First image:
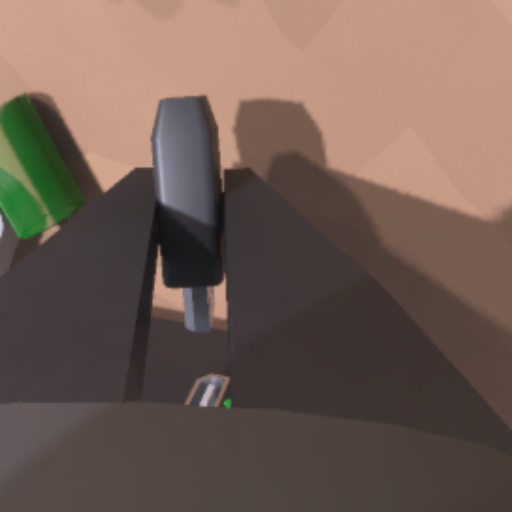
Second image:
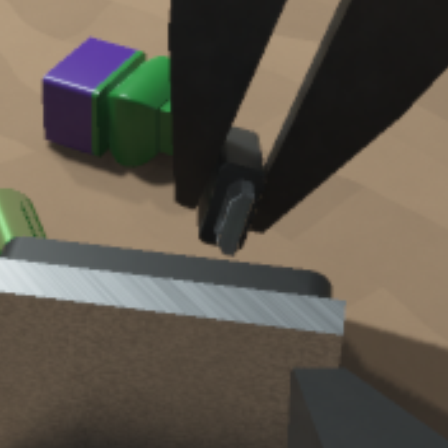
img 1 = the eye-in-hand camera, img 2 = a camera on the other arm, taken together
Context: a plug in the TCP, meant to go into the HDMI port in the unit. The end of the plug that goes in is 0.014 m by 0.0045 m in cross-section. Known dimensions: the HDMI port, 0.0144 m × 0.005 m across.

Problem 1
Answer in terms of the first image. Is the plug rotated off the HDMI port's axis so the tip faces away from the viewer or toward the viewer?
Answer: Toward

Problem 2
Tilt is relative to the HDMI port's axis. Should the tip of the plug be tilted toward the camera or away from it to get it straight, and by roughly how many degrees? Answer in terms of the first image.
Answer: Away from the camera, 16.2°

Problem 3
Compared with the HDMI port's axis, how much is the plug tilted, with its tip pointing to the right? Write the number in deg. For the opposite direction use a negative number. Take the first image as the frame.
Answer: 4.0

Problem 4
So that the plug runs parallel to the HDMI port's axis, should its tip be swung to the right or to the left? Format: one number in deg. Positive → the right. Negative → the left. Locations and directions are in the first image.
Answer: -4.0

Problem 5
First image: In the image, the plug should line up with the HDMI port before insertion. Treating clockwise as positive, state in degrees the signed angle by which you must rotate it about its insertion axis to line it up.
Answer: +13.8°

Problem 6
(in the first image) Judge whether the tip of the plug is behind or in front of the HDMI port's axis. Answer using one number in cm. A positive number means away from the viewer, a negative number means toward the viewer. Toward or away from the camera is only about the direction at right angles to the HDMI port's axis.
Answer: -0.32

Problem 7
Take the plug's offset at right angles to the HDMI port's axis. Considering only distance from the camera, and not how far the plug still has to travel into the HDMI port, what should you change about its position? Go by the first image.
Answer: Move it farther from the camera
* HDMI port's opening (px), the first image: [204, 399]
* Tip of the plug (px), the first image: [200, 318]
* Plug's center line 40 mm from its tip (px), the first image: [184, 99]
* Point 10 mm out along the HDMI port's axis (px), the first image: [204, 363]
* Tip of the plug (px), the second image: [233, 225]
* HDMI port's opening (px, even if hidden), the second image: [215, 312]
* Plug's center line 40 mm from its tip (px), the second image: [226, 157]
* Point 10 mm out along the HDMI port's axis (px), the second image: [222, 279]
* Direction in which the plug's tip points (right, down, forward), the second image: [-0.05, 0.39, -0.92]
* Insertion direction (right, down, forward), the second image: [-0.20, 0.59, -0.78]
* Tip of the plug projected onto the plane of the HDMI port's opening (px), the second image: [218, 299]
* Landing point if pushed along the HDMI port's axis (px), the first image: [201, 409]
